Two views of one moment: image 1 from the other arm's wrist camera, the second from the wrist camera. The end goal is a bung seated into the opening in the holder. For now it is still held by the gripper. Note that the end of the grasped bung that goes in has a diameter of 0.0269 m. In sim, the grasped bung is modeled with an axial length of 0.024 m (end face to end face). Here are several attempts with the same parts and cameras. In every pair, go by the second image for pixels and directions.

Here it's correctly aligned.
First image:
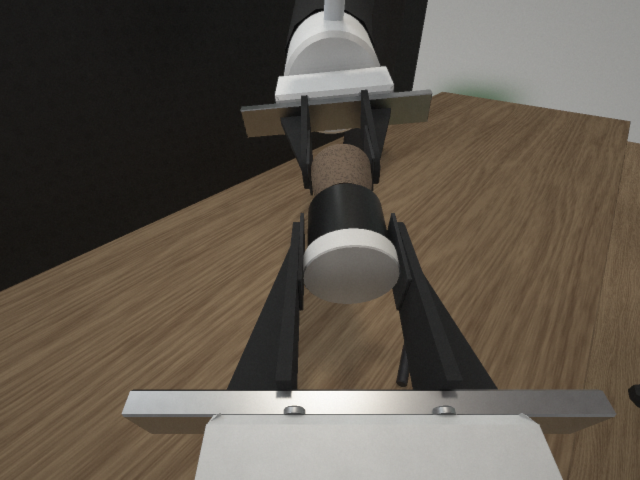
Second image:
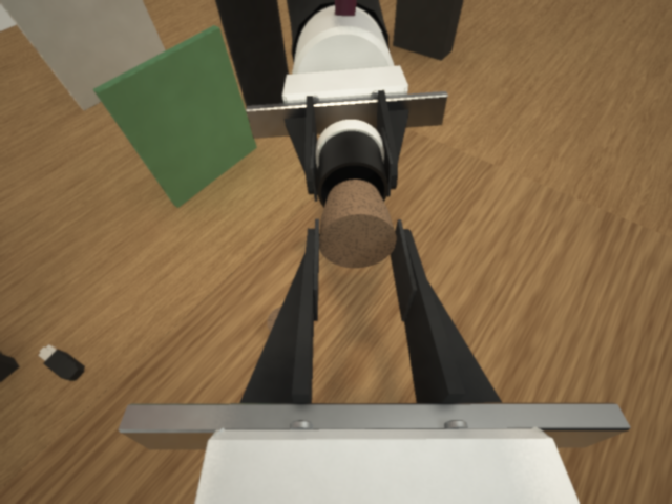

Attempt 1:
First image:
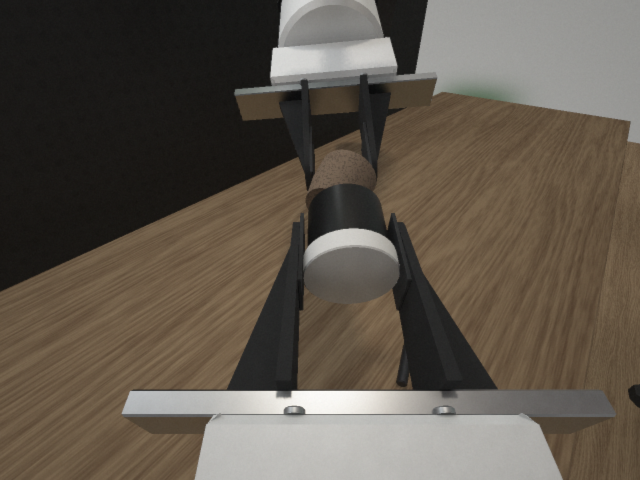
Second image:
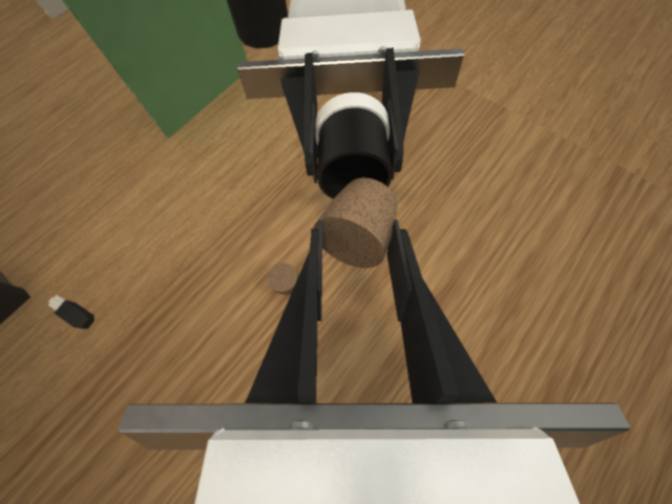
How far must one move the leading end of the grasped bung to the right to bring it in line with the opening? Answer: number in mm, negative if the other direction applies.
-6

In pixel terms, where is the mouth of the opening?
(354, 179)

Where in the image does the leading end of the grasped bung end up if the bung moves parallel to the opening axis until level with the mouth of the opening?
(370, 185)

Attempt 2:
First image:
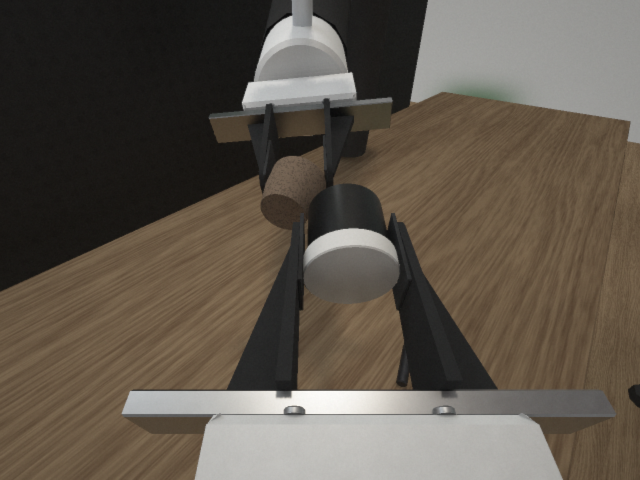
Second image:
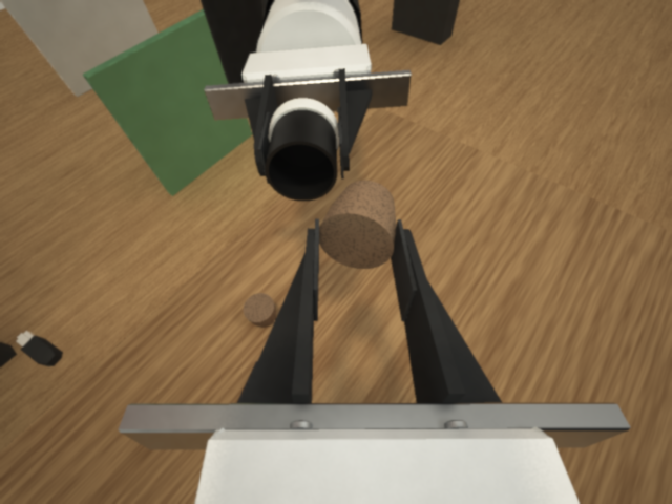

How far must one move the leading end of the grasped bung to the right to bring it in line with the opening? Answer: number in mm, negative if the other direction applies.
-27

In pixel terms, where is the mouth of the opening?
(301, 173)

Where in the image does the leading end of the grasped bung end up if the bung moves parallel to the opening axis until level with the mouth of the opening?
(365, 187)

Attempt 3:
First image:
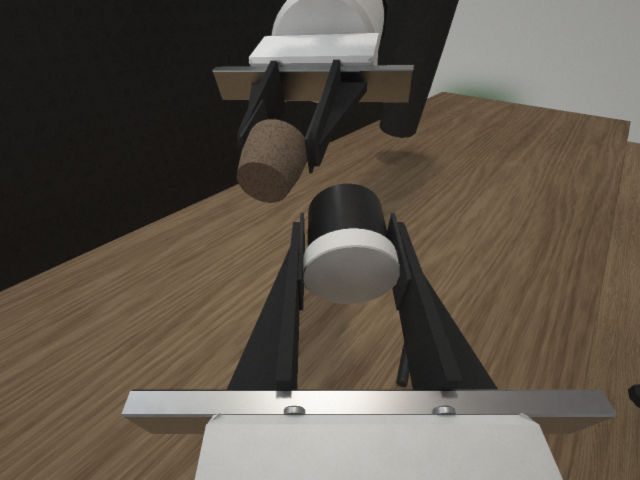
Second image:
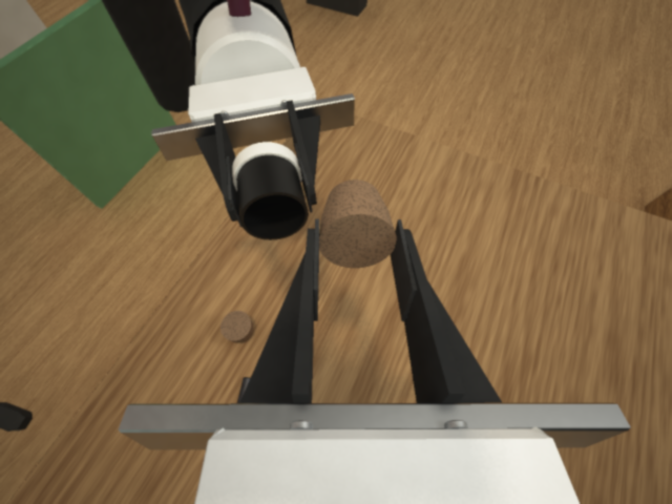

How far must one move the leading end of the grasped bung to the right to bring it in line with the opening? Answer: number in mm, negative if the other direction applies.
-34

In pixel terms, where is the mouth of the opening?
(275, 218)

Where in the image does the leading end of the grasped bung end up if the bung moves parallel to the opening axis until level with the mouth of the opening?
(348, 188)

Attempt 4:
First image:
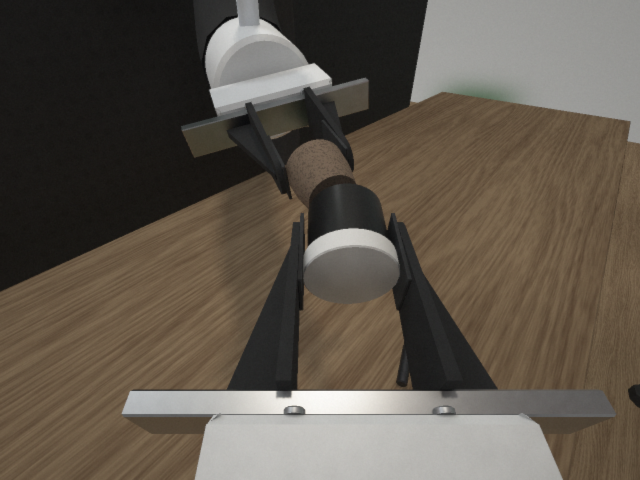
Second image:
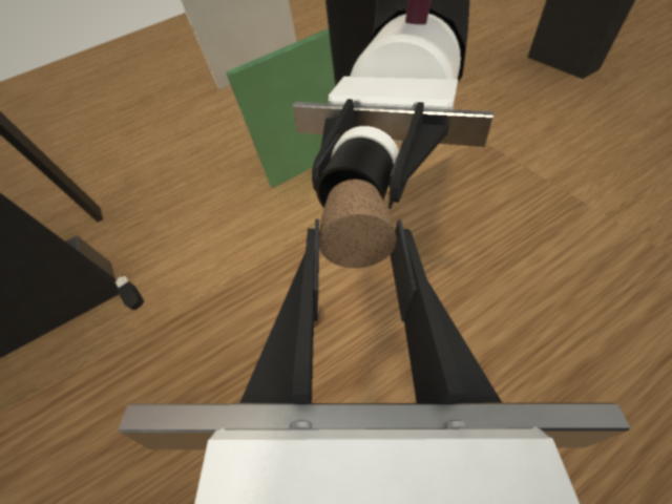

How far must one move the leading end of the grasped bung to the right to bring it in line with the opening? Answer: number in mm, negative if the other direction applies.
-3

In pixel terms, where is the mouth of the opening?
(348, 197)

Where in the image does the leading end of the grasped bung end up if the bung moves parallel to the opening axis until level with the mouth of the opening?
(357, 192)

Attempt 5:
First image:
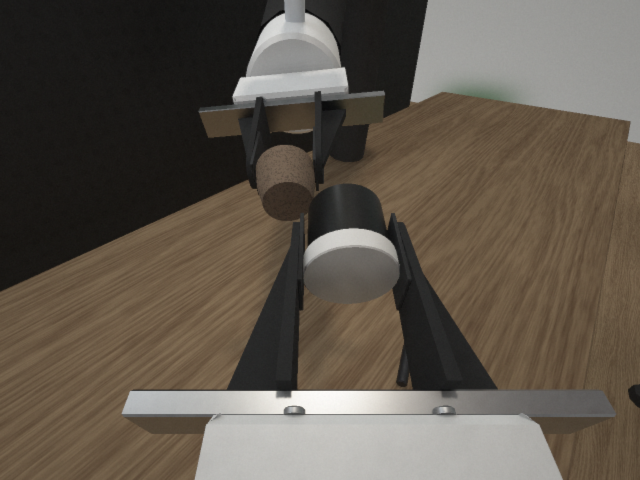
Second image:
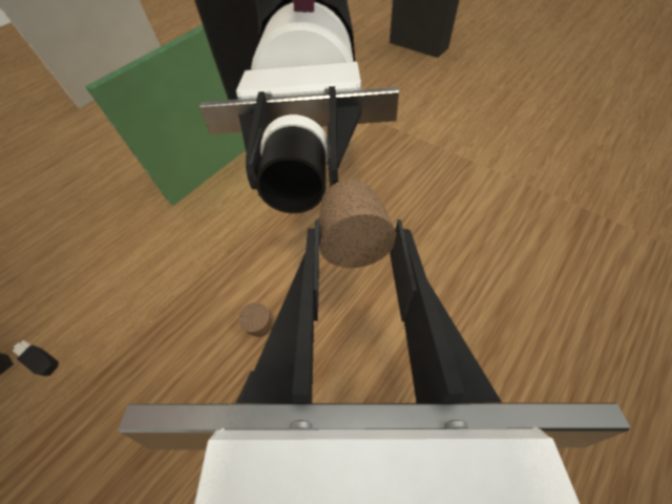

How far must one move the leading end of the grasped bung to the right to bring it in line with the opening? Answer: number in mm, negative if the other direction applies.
-24

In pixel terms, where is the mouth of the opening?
(291, 187)

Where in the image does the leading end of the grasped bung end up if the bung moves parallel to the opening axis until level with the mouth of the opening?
(346, 187)
